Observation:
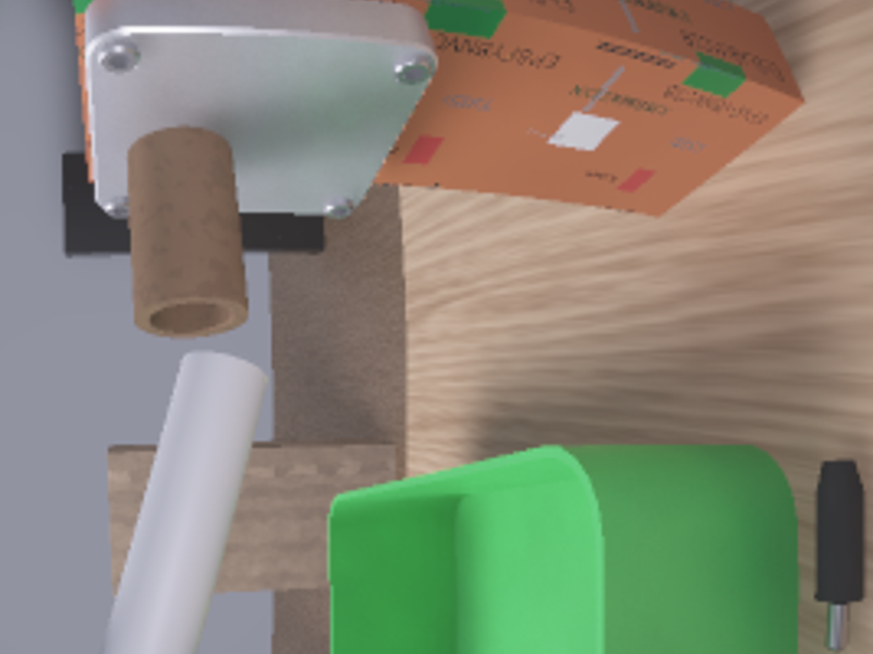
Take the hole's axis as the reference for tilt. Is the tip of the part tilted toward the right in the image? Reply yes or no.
yes

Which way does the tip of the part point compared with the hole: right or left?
Right

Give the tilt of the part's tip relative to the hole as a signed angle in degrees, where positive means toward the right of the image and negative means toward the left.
+18°

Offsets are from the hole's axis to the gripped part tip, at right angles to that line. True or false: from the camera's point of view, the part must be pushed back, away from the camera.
True

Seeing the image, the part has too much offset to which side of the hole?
The right

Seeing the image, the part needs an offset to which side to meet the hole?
The left

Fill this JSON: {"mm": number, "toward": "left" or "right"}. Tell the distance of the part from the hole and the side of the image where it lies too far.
{"mm": 5, "toward": "right"}
